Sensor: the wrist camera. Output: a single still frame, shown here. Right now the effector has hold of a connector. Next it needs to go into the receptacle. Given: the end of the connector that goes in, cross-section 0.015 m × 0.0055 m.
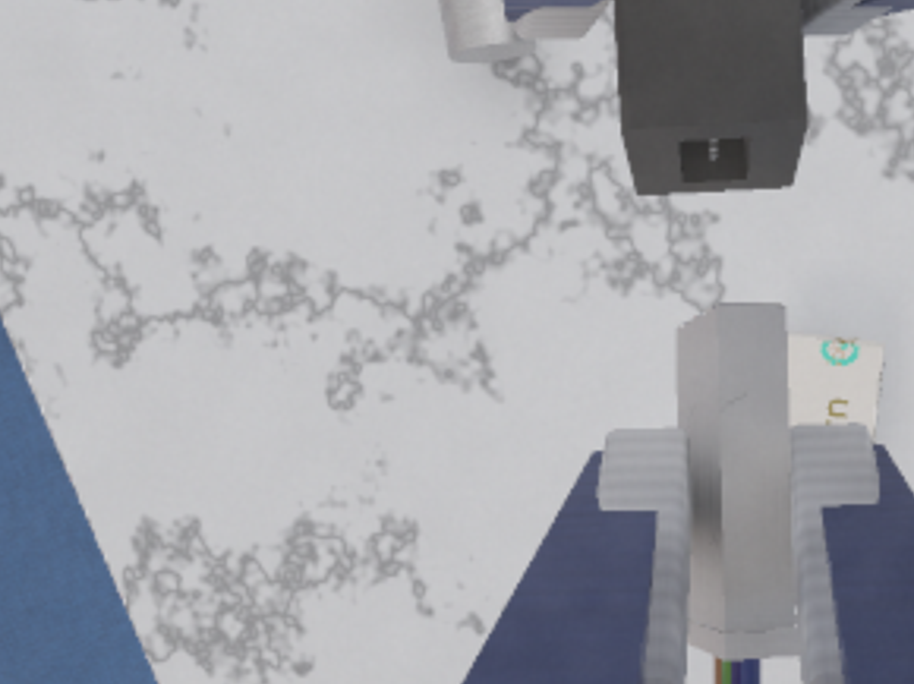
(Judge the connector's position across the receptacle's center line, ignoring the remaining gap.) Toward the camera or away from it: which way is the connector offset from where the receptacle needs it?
Toward
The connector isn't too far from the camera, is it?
No, it isn't.
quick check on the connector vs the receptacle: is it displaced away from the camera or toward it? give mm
toward the camera, 11.7 mm
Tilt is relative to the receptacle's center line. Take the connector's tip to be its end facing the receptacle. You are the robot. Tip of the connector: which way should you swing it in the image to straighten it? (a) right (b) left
b
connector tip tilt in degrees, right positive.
2
